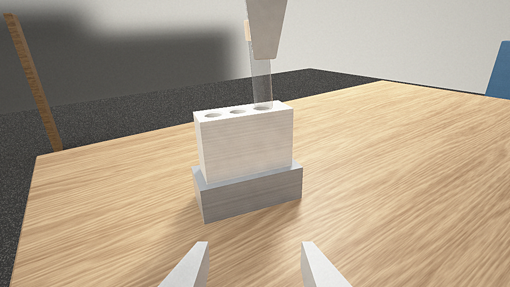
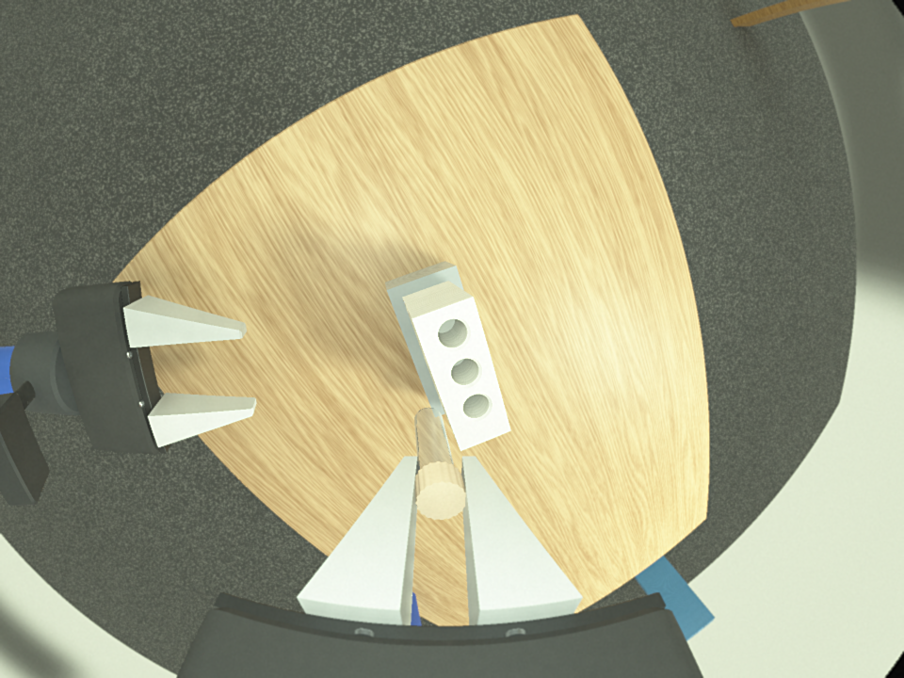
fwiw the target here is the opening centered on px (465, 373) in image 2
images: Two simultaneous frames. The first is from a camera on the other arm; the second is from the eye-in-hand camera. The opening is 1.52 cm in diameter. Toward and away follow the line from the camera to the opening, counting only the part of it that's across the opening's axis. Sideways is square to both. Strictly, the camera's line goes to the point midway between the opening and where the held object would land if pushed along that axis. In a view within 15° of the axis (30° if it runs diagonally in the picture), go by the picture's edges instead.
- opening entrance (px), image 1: (237, 110)
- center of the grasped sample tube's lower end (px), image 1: (263, 108)
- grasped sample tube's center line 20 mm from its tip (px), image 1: (262, 84)
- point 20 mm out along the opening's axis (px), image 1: (236, 88)
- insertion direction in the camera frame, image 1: [0.03, 0.91, 0.40]
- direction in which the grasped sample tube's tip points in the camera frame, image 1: [0.09, 0.87, 0.48]
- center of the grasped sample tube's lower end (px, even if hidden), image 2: (428, 419)
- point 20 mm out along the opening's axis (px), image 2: (476, 389)
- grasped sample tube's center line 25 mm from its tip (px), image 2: (432, 444)
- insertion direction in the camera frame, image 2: [-0.19, -0.28, 0.94]
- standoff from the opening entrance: 7 mm
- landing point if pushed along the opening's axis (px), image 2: (426, 412)
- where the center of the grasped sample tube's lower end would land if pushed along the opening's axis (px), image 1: (264, 116)

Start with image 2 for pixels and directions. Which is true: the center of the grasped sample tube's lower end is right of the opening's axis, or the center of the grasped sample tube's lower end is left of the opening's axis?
left

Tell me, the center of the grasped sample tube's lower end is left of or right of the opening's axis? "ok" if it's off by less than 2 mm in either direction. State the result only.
left

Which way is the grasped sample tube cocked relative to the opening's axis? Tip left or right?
right

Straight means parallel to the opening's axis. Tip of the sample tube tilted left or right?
Right

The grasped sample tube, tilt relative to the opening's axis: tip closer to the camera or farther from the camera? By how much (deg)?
5° farther

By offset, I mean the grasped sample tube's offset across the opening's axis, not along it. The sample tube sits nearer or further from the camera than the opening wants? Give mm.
Further, 12 mm.

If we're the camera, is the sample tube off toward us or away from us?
away from us

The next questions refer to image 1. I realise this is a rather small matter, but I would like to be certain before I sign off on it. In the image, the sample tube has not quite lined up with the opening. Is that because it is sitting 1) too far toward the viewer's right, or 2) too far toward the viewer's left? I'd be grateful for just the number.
1

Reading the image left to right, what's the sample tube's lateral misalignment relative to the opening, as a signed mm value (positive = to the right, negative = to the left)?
+22 mm
